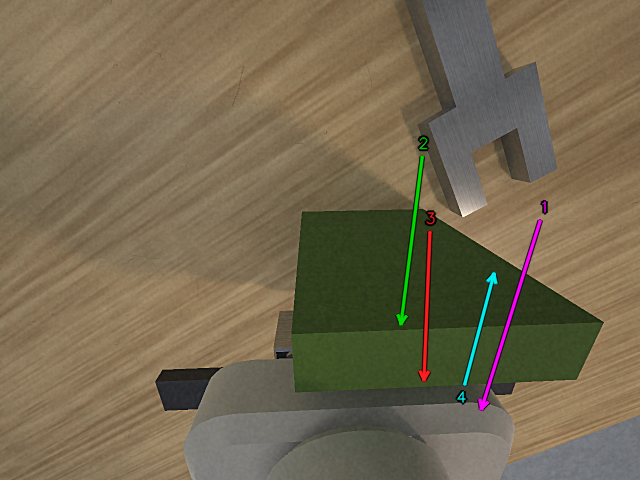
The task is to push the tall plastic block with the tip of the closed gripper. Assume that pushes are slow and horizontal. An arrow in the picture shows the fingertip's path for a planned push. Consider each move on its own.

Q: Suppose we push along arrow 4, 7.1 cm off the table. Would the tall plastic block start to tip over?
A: Yes.

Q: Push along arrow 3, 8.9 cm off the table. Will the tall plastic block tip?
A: Yes
